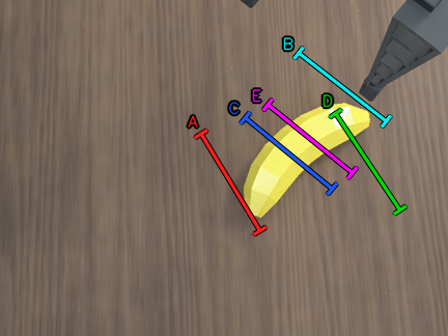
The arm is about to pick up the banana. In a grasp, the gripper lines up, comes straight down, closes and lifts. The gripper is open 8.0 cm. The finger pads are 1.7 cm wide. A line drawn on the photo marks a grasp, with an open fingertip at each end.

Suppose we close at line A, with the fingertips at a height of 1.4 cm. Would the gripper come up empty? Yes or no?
Yes
